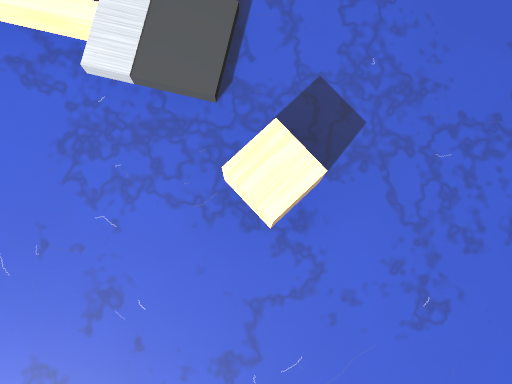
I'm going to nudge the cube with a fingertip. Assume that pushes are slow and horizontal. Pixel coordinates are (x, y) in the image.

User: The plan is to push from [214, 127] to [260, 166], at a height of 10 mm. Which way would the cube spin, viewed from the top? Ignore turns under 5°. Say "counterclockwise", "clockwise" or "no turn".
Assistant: no turn
